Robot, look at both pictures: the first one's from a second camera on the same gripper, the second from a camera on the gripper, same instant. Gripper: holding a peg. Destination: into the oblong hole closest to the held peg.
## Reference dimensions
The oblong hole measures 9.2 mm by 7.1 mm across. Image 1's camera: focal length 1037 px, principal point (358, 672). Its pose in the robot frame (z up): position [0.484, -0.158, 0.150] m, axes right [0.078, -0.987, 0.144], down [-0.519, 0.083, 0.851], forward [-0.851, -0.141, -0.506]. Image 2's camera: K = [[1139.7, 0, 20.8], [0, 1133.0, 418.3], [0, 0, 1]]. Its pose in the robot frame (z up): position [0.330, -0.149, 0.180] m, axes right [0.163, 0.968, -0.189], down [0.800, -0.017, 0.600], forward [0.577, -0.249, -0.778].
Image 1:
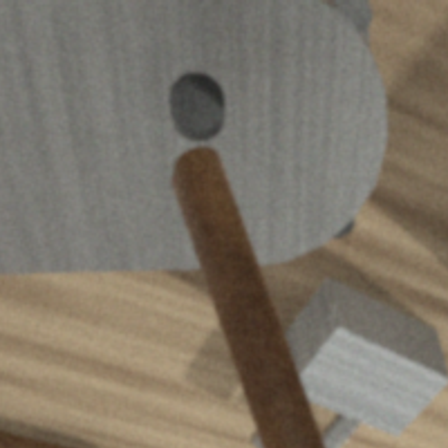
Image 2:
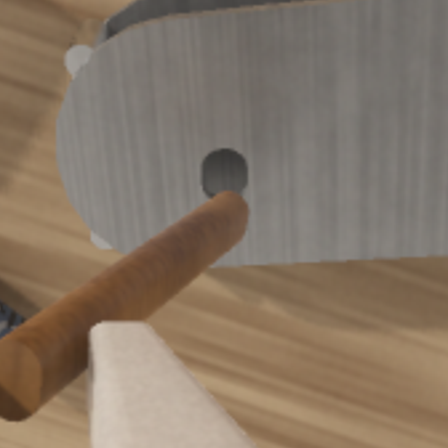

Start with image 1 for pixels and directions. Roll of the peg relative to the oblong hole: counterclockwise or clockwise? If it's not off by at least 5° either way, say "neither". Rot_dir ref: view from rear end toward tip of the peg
Clockwise
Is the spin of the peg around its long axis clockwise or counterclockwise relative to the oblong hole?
Clockwise
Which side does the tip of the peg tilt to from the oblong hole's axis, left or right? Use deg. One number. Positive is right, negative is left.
-11
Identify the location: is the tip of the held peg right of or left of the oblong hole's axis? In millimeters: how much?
1.0 mm left
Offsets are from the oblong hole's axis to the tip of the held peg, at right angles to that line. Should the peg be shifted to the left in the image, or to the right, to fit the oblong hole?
It should be shifted to the right.
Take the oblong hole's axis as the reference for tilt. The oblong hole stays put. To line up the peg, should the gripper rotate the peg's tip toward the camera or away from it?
Rotate the tip 16° away from the camera.
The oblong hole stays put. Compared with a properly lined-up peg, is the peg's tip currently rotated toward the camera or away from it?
The tip is rotated 16° toward the camera.
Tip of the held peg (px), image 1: (196, 171)
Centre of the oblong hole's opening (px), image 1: (197, 108)
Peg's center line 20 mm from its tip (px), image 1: (244, 309)
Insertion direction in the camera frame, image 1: [-0.14, -0.85, 0.51]
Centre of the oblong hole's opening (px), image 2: (224, 176)
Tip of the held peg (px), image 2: (227, 219)
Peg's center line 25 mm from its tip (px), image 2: (171, 260)
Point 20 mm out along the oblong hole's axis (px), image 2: (217, 238)
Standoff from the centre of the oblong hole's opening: 13.9 mm
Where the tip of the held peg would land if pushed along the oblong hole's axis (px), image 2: (231, 177)
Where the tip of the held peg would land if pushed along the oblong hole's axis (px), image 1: (189, 106)
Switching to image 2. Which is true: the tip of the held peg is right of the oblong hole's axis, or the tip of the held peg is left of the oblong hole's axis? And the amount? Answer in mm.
1.1 mm right
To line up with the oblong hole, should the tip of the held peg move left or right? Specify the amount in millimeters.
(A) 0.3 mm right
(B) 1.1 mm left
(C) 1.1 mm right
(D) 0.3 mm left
B
